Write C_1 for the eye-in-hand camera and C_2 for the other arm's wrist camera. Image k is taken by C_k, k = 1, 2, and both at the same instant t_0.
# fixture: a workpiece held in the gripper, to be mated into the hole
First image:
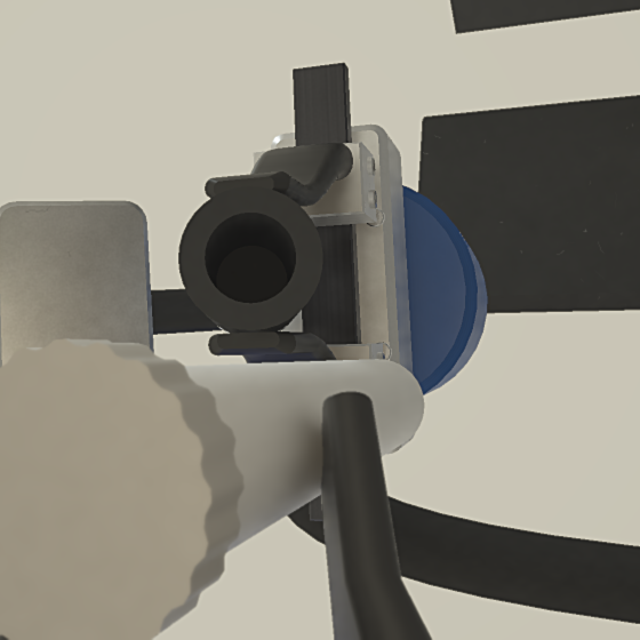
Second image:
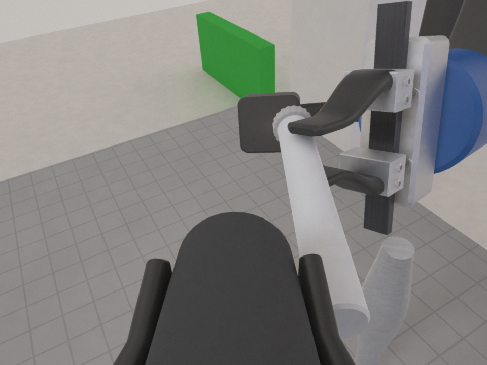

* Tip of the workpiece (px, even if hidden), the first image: (380, 403)
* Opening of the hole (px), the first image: (250, 257)
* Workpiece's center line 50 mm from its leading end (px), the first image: (300, 427)
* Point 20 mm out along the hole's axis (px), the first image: (249, 241)
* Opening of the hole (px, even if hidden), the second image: (235, 264)
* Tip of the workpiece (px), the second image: (341, 324)
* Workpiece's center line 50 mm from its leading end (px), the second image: (309, 195)
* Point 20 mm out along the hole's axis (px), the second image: (236, 224)
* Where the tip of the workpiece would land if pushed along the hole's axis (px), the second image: (346, 338)
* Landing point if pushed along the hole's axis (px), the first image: (376, 402)
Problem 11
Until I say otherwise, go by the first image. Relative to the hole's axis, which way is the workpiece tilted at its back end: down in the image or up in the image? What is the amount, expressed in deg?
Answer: Down, 1°
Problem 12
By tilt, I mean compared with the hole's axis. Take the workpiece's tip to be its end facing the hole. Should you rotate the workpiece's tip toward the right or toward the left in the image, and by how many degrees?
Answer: Toward the left, 18°
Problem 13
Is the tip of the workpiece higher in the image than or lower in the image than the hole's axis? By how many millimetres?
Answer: Lower, 25 mm
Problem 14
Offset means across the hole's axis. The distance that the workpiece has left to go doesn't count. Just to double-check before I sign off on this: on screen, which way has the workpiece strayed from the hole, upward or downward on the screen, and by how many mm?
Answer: Downward, 25 mm
